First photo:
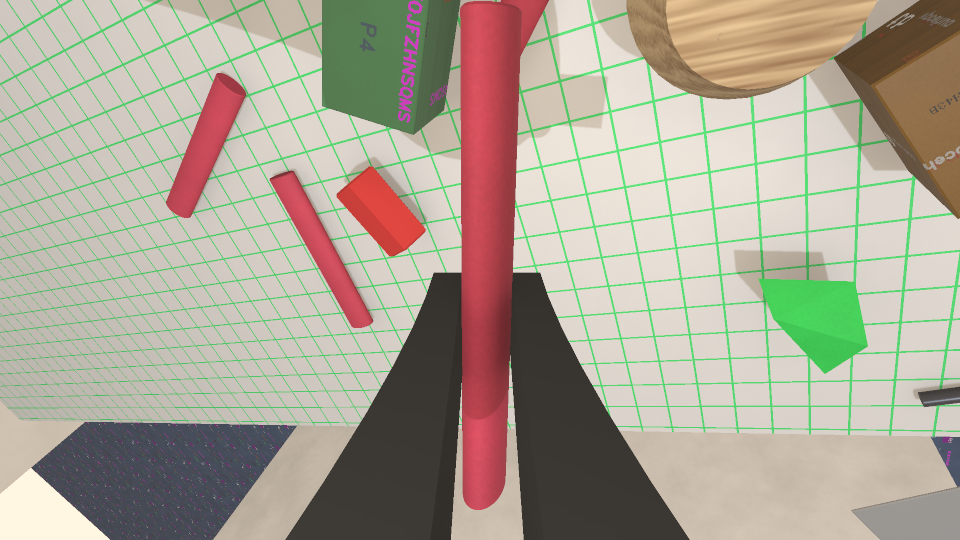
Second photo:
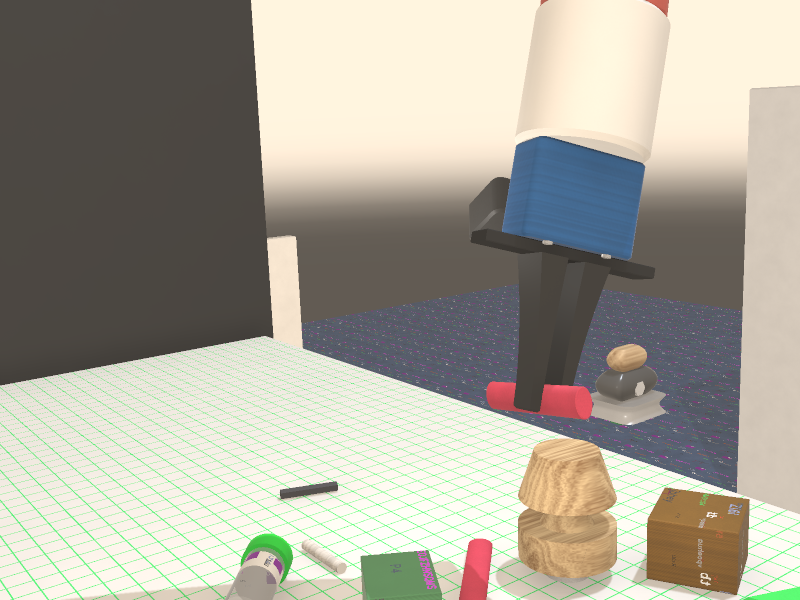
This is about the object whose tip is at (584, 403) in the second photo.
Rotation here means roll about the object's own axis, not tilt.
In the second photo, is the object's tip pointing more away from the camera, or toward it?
Toward
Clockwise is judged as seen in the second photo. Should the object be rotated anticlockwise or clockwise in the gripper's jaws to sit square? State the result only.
Clockwise
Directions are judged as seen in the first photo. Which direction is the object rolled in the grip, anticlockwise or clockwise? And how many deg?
16 deg clockwise
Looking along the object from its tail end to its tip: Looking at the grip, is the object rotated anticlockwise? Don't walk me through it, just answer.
No
